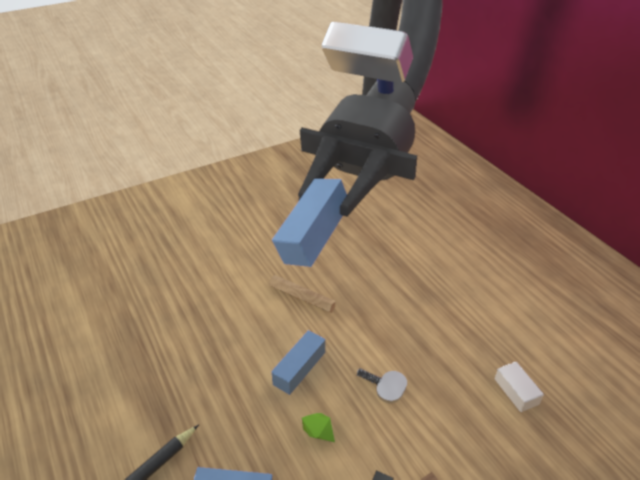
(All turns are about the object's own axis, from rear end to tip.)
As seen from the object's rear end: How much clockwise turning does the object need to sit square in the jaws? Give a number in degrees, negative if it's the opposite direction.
-18
